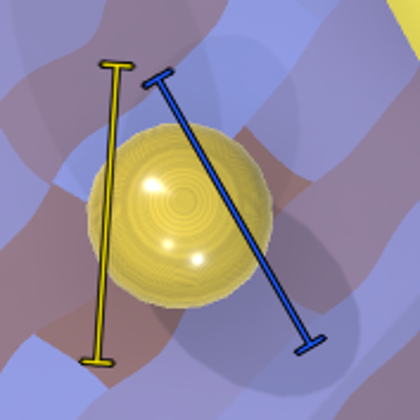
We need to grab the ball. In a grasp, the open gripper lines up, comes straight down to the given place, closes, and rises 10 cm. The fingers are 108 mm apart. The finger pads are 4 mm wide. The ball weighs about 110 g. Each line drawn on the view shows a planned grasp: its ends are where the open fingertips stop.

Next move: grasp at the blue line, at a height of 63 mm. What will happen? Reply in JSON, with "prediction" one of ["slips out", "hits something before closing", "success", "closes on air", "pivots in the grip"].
{"prediction": "slips out"}
